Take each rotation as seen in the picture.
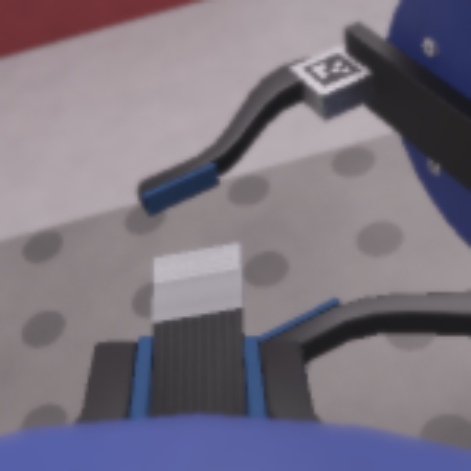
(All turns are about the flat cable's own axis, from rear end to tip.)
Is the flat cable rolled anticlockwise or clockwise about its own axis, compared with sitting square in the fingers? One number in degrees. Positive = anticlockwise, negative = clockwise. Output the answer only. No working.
19
